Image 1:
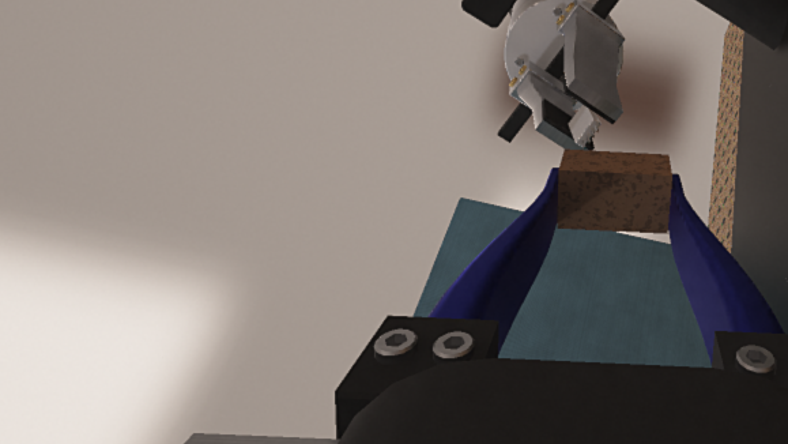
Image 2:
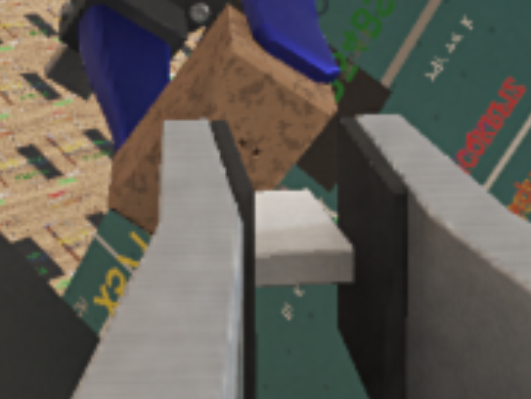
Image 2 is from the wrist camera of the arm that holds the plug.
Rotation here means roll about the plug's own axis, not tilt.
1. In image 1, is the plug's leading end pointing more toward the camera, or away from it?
Toward
